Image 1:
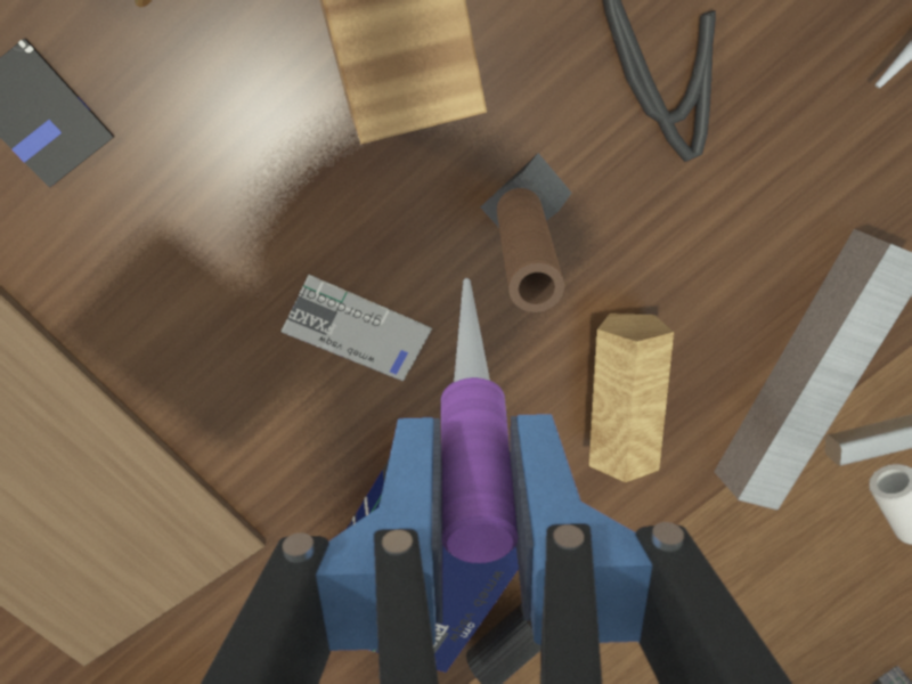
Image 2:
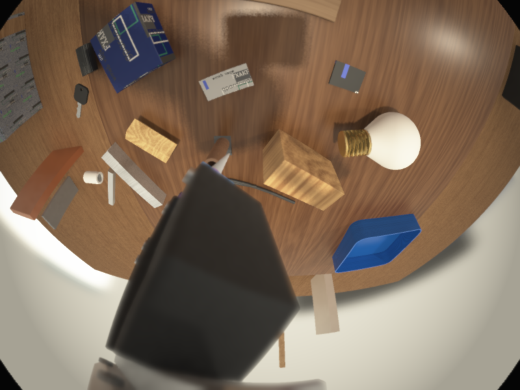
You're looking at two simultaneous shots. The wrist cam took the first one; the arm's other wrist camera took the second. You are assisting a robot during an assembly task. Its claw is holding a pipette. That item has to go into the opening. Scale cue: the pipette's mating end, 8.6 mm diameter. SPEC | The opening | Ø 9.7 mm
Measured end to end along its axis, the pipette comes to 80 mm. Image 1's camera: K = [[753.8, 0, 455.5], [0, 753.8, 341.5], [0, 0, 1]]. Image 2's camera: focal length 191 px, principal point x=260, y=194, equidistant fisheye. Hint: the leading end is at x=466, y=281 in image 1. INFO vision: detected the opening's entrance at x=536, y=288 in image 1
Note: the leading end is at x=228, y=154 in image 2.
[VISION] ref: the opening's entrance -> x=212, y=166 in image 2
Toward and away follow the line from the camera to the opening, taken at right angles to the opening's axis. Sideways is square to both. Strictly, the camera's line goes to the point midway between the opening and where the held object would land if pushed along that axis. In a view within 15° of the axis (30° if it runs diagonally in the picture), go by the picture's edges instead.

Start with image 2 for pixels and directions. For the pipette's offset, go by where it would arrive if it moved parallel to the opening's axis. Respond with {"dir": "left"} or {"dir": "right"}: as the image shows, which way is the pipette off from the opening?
{"dir": "right"}
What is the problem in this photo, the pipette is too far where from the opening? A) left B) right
B
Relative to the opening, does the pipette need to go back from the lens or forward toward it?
Back from the lens, 16.7 mm.
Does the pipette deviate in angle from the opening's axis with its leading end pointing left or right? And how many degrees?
7° right
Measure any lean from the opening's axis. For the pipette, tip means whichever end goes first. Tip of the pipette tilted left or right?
Right
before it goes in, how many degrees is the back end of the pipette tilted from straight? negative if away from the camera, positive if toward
+2°
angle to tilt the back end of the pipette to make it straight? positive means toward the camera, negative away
-2°
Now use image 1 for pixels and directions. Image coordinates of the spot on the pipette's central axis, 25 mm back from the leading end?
x=469, y=343
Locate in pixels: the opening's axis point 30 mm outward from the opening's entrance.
x=550, y=350
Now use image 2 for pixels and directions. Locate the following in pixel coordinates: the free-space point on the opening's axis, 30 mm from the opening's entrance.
x=203, y=186
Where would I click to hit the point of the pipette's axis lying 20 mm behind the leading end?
x=221, y=163
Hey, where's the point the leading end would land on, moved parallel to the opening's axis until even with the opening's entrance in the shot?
x=229, y=153
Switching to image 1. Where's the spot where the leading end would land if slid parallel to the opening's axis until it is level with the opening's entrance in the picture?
x=466, y=277
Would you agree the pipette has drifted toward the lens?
Yes
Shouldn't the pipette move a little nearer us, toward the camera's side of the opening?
No
